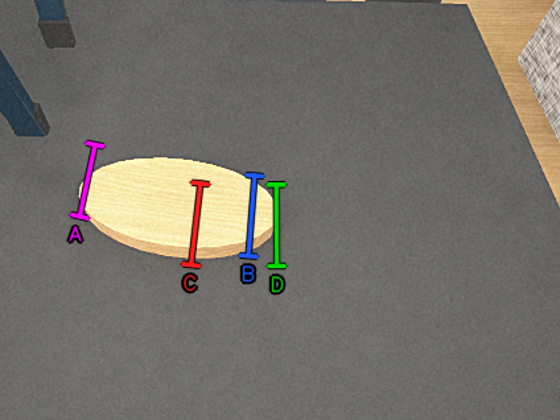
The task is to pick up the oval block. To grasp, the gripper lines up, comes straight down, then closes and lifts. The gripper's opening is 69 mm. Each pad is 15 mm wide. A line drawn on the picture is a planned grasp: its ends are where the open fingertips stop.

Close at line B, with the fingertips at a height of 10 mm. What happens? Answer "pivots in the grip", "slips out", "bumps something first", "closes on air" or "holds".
holds
